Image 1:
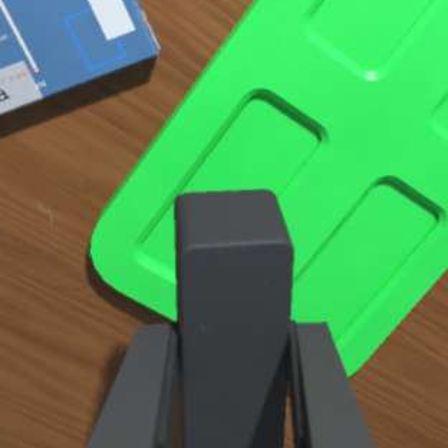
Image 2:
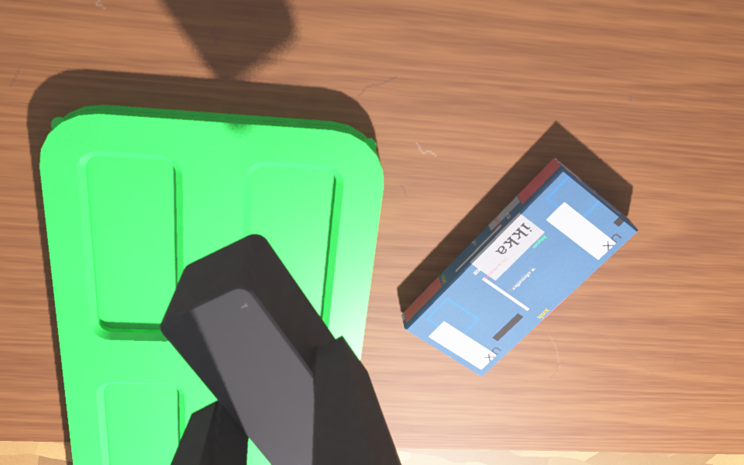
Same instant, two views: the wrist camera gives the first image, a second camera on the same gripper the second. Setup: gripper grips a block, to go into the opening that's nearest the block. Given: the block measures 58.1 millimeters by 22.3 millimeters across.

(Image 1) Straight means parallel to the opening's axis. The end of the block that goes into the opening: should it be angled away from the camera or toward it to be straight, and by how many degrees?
Away from the camera, 4°

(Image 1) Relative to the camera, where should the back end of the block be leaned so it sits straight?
Toward the camera

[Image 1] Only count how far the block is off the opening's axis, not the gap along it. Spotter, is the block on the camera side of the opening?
No

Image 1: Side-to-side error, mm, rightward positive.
-2.3 mm

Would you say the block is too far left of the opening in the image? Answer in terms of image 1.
Yes

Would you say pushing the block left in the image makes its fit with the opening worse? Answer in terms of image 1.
Yes

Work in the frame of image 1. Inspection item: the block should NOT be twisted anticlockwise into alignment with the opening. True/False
True

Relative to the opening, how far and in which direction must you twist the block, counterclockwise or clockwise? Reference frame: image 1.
Twist it 35° clockwise.

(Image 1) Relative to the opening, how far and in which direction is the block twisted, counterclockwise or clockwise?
It's twisted 35° counterclockwise.

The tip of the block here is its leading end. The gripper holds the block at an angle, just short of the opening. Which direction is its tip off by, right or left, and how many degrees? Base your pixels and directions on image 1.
Left, 5 degrees

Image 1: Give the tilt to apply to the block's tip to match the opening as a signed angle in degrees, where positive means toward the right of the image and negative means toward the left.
+5°
